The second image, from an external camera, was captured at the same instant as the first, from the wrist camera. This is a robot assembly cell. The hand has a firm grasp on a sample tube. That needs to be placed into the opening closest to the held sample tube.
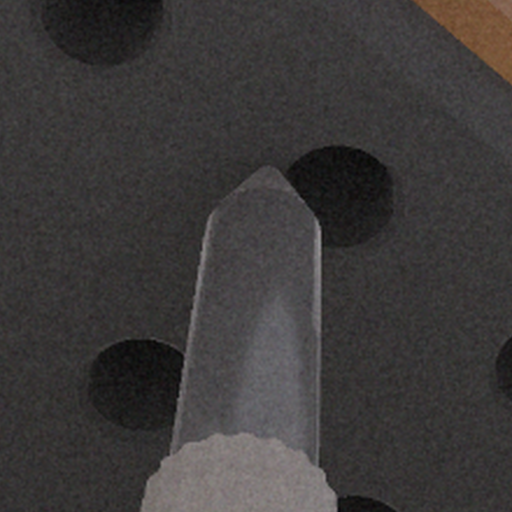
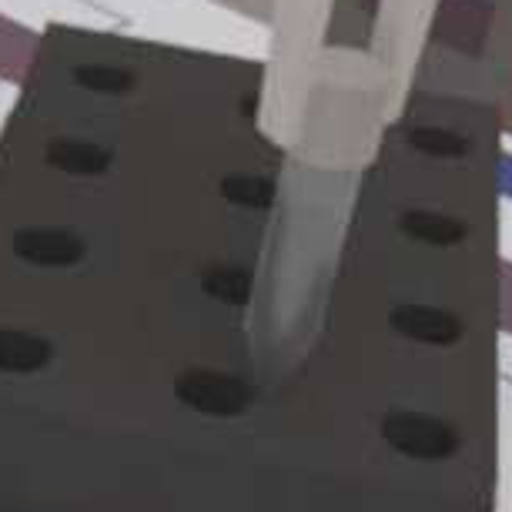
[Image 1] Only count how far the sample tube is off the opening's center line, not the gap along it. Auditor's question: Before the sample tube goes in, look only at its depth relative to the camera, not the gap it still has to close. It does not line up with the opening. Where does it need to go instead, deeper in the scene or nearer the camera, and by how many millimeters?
Deeper in the scene, 4.4 mm
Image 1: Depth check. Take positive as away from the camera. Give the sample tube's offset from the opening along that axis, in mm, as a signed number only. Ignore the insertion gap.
-4.4
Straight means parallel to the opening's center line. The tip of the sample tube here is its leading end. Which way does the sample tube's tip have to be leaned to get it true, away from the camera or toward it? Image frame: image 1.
Away
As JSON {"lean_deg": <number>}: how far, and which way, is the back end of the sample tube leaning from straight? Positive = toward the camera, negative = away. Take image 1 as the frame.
{"lean_deg": -2}
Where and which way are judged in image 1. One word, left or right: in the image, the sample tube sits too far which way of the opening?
left
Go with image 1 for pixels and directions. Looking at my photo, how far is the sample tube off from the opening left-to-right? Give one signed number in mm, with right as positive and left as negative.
-8.6 mm
